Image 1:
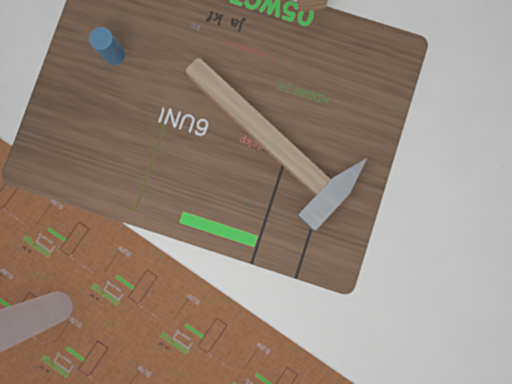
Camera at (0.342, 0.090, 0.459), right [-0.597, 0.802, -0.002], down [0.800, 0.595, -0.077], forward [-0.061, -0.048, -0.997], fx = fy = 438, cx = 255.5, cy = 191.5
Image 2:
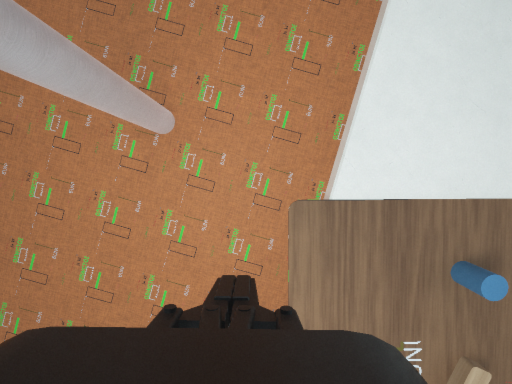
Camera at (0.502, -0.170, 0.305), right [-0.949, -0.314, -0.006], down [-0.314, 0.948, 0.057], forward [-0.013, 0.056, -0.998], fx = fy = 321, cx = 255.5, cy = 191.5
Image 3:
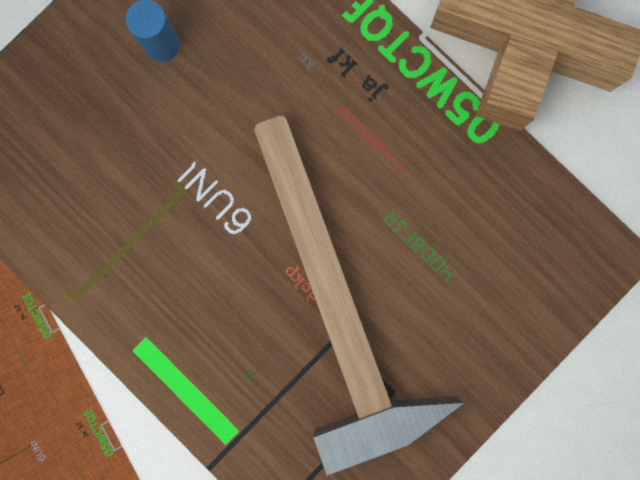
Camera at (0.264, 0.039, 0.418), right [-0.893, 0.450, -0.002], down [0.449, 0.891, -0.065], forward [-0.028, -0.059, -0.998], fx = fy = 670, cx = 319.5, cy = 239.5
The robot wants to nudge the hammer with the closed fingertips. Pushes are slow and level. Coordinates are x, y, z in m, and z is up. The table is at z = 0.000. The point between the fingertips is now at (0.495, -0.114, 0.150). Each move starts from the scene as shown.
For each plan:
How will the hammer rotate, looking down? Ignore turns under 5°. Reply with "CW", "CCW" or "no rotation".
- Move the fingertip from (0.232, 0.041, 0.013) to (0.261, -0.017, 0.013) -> CCW
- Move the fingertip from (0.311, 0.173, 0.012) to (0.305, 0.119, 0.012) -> CW
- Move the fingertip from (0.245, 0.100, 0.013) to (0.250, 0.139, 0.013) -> CW
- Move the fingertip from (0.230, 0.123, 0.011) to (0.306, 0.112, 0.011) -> CCW
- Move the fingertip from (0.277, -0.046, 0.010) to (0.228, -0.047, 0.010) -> CW
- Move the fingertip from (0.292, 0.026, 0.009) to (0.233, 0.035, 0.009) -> CW
